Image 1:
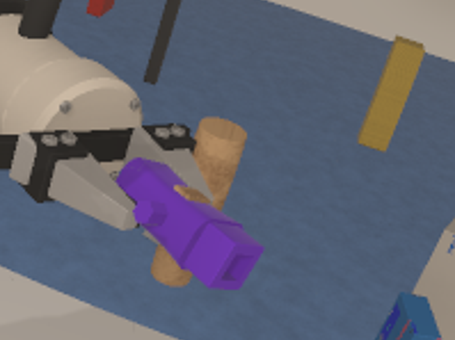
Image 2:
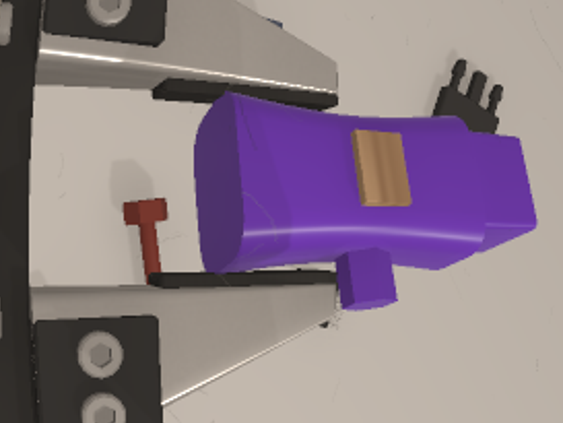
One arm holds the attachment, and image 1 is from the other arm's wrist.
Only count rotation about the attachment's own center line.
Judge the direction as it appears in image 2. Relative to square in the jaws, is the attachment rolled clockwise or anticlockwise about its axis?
anticlockwise

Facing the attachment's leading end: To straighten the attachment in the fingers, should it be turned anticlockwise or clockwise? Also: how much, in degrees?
16.4° anticlockwise
